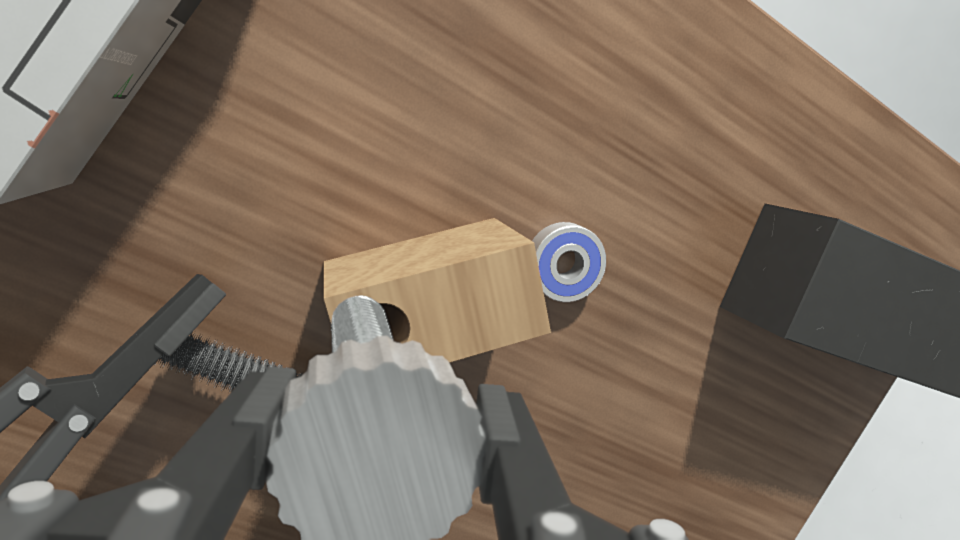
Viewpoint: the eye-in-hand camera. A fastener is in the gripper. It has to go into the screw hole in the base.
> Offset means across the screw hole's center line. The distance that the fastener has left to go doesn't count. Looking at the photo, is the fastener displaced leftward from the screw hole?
Yes
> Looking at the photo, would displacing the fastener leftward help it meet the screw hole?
No
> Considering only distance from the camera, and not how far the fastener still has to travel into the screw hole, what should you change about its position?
Move it farther from the camera
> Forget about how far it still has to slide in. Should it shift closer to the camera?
No
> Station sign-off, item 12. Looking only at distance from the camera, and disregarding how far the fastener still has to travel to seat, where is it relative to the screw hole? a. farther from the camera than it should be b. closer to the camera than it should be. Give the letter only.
b
